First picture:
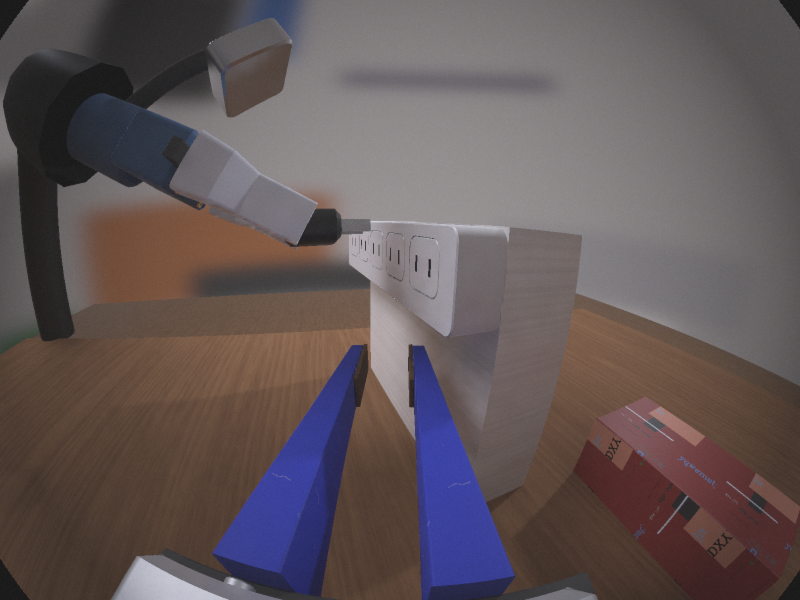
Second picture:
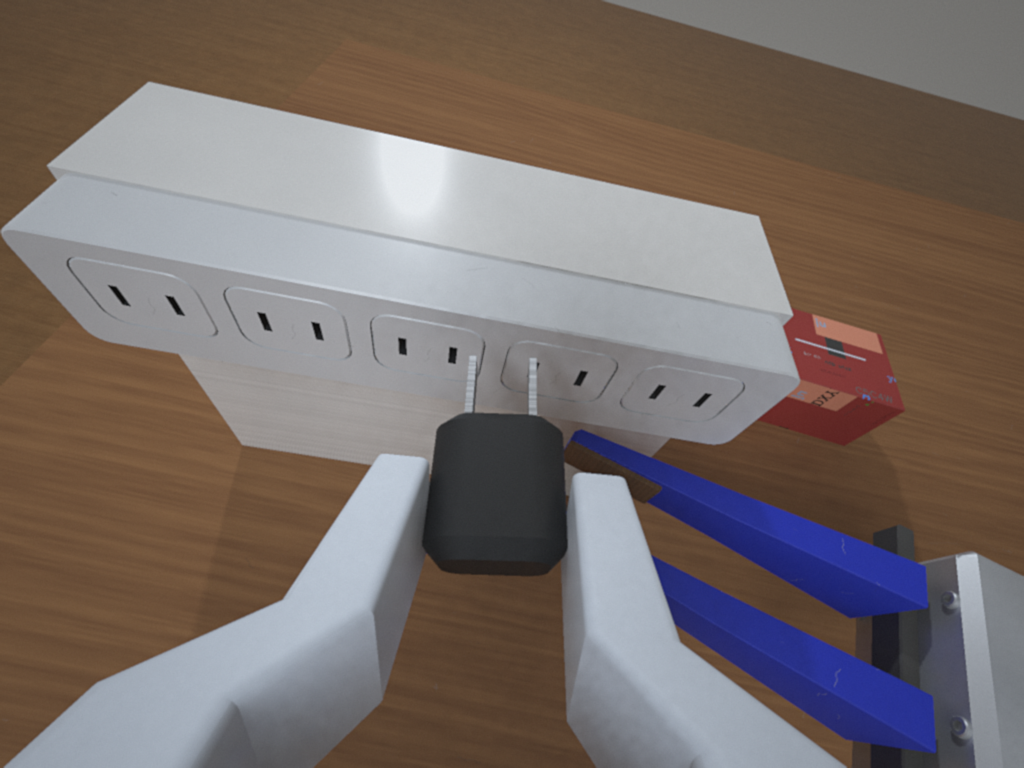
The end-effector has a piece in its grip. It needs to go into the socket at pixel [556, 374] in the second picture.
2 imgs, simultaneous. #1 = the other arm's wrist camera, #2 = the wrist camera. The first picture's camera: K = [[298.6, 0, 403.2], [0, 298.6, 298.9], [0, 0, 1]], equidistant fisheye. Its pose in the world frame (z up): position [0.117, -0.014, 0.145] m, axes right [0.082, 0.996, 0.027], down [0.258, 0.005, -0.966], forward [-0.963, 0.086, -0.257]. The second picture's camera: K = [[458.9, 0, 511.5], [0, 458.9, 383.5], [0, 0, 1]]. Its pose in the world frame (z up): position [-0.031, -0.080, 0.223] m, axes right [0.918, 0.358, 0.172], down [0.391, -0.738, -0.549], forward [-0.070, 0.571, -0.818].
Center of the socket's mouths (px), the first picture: (394,255)
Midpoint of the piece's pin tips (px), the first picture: (366,226)
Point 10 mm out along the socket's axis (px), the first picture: (374,256)
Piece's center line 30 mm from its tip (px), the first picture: (309,228)
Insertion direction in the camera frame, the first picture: [0.93, -0.07, 0.35]
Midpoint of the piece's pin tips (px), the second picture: (502,364)
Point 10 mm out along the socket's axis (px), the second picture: (555,406)
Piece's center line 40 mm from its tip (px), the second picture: (495,553)
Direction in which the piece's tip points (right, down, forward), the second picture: [0.02, -0.83, 0.55]
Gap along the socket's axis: 10 mm
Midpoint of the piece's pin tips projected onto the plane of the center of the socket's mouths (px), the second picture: (507,328)
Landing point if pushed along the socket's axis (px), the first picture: (385,226)
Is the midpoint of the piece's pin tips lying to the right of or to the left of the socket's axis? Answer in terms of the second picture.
Left
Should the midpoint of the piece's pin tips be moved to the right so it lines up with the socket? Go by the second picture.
Yes
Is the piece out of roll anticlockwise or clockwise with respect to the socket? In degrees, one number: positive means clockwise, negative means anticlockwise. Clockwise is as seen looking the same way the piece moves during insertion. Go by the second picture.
-8
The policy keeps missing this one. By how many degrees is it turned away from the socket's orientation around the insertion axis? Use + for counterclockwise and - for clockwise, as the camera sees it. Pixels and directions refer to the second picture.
8°
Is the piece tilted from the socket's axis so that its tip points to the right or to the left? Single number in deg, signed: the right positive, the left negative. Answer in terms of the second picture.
-4
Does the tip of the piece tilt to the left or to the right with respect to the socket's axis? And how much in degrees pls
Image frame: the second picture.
Left, 4 degrees
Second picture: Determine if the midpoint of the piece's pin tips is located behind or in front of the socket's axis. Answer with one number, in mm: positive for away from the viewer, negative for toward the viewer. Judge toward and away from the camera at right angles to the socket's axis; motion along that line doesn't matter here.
-16
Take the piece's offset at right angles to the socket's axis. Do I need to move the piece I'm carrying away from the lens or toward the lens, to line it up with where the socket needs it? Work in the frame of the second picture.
I need to move it away from the lens.
